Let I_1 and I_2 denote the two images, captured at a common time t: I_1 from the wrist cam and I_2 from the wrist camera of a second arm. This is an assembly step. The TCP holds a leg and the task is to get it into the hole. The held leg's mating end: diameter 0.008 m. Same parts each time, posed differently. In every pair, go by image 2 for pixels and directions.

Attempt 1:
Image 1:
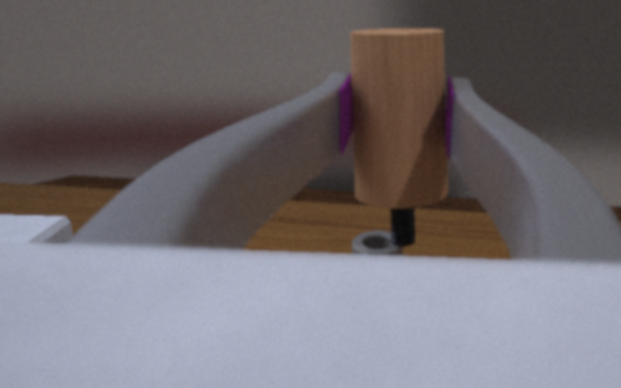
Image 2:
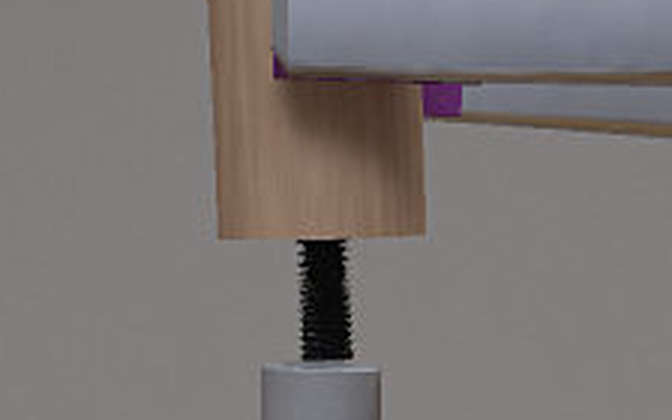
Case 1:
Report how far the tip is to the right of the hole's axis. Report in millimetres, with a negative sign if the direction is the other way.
0.8
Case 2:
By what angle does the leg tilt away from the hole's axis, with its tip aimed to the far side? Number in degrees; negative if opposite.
4
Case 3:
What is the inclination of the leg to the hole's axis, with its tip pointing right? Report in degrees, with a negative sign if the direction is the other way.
3

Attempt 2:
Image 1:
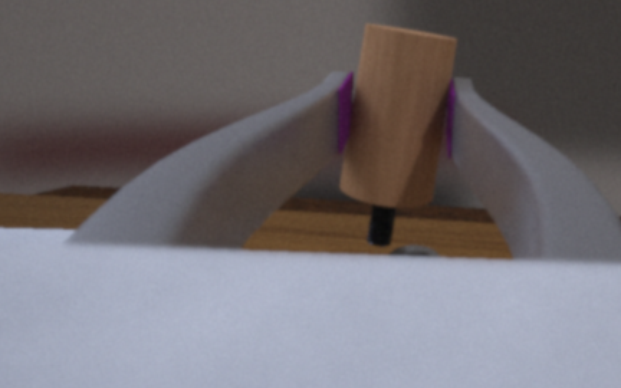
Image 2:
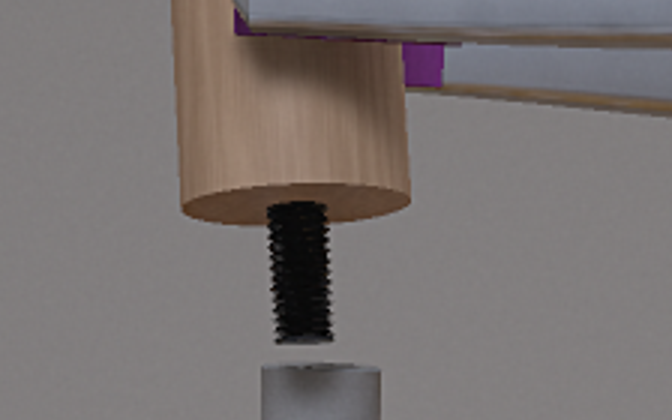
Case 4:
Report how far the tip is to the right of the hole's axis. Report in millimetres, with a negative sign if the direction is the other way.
-2.3
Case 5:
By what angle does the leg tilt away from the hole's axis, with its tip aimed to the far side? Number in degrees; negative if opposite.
-7
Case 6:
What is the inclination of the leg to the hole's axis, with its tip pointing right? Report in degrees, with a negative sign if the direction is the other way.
4

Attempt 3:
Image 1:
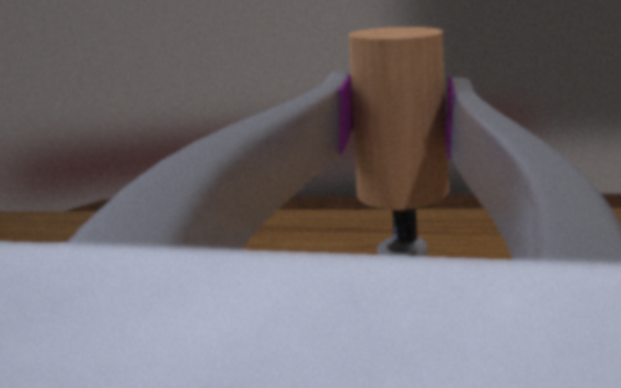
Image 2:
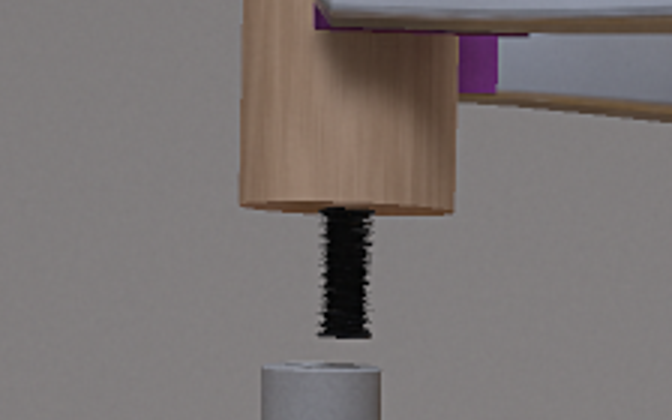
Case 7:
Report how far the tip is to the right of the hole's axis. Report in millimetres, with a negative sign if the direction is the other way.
3.0
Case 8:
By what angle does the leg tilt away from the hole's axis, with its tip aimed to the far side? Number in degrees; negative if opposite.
0
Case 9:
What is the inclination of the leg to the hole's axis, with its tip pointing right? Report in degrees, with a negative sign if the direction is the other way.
0

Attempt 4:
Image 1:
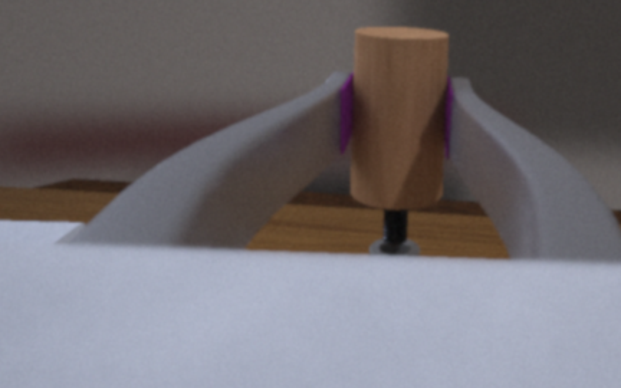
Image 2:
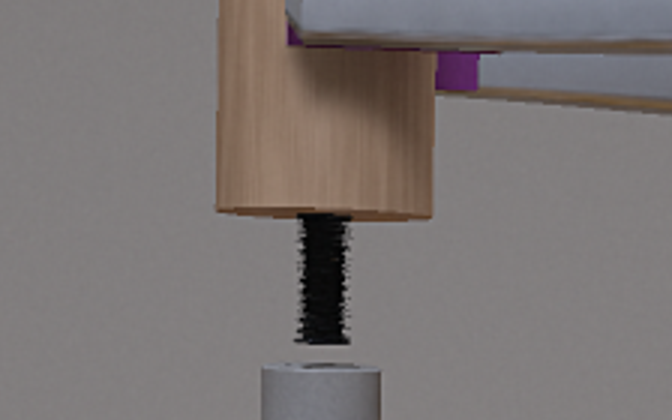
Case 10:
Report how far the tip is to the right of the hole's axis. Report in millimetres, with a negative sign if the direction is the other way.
0.0
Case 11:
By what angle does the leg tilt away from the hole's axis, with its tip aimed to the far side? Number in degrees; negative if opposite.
0
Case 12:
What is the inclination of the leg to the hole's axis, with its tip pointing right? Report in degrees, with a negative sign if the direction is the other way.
0

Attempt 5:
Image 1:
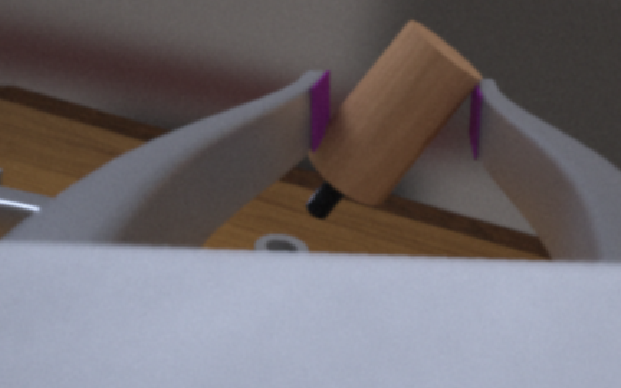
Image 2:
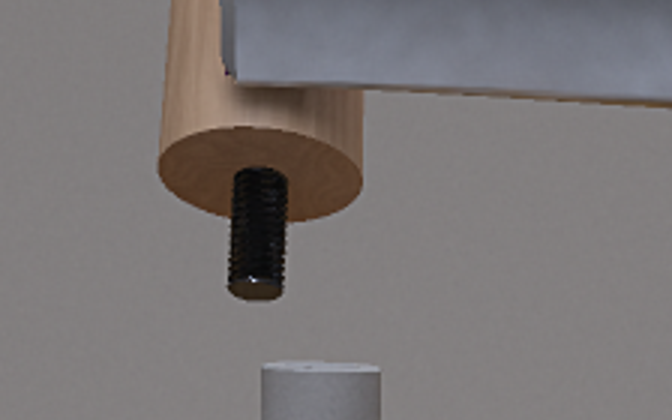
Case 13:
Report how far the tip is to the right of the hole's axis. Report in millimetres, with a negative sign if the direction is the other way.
-9.1
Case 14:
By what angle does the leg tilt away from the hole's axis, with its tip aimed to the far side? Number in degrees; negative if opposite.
-22
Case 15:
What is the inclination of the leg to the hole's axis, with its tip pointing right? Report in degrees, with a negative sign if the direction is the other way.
-2
